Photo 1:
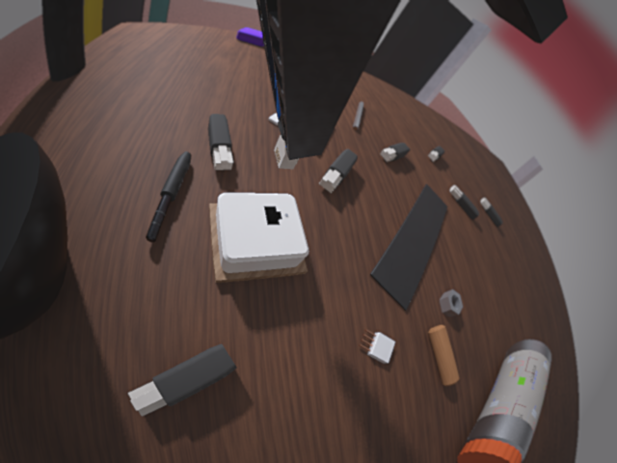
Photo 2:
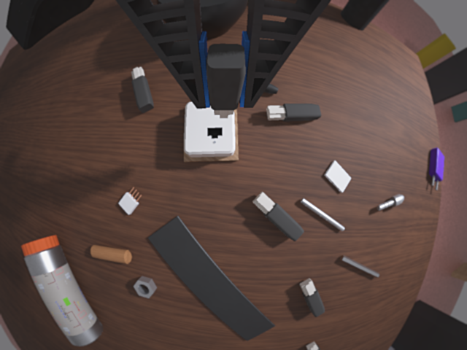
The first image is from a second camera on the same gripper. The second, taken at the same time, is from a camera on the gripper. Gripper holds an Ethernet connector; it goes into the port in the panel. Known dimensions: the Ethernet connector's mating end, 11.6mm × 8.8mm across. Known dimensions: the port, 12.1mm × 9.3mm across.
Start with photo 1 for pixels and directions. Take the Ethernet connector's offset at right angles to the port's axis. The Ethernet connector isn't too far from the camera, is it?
Yes, it is.

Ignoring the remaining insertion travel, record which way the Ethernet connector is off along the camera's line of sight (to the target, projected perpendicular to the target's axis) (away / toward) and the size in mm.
Away, 4.7 mm

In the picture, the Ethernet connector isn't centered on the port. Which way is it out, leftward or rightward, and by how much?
Leftward, 6.4 mm

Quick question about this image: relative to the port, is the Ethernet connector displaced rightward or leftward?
It's displaced leftward.
